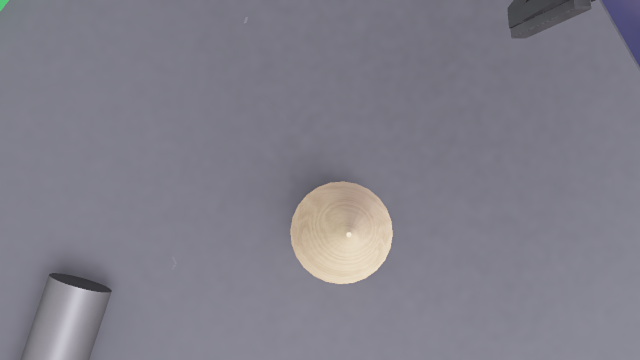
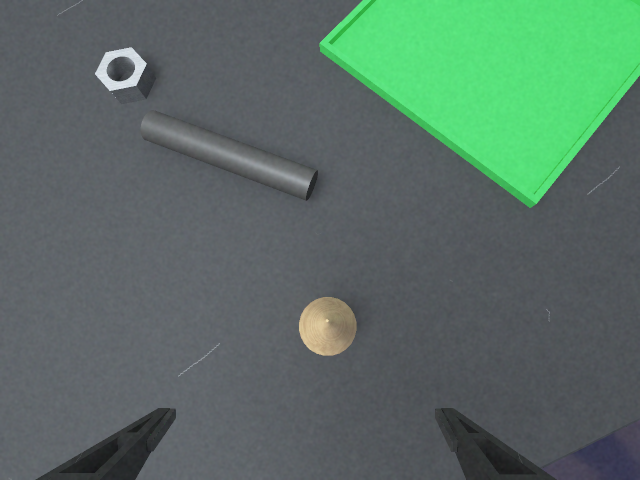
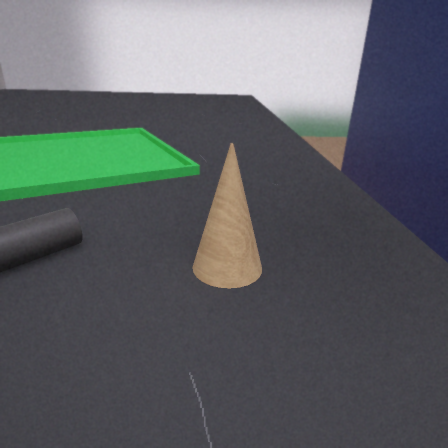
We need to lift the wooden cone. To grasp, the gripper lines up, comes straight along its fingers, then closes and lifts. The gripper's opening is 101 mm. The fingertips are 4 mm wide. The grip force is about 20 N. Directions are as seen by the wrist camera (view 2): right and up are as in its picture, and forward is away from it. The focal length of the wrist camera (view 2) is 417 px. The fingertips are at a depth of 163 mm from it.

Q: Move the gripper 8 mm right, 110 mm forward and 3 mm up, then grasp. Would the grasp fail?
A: Yes.

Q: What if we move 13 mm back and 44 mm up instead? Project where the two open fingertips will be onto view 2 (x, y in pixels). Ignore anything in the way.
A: (164, 305) and (444, 304)

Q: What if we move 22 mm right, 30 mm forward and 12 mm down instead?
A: (245, 412) and (464, 412)
